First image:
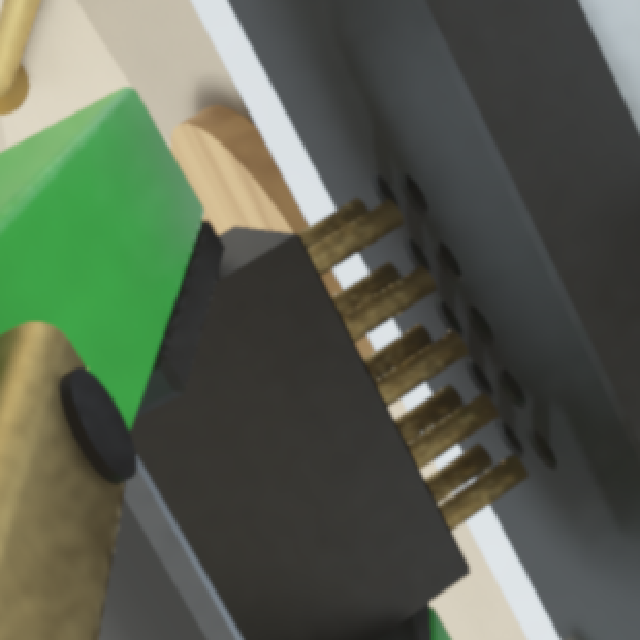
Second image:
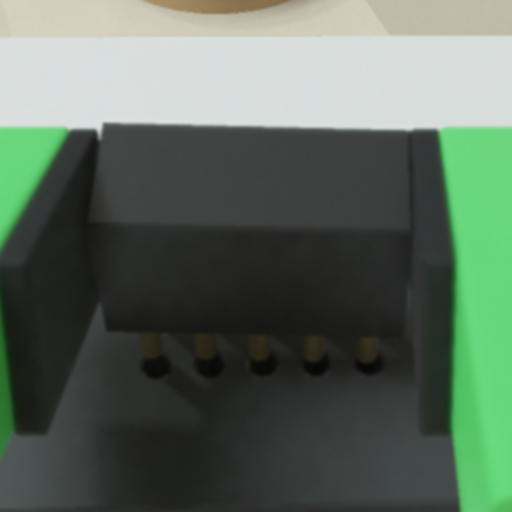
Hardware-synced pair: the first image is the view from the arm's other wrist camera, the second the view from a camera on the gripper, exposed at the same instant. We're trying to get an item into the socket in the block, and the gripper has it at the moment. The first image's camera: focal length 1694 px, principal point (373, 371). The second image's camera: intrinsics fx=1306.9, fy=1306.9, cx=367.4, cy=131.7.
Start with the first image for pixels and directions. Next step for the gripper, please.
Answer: Turn the item 2 degrees counterclockwise, as seen from its tail end. Then push it straight in.
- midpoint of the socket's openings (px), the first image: (463, 322)
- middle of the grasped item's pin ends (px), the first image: (441, 339)
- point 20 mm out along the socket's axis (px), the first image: (224, 475)
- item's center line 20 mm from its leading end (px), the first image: (203, 495)
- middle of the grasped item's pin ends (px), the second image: (261, 328)
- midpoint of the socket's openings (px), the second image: (263, 340)
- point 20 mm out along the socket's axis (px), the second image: (257, 211)
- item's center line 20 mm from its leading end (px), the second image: (254, 201)
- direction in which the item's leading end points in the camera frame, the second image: [-0.04, 0.65, 0.76]
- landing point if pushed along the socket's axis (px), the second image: (261, 340)
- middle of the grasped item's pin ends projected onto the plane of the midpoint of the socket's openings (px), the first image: (464, 324)
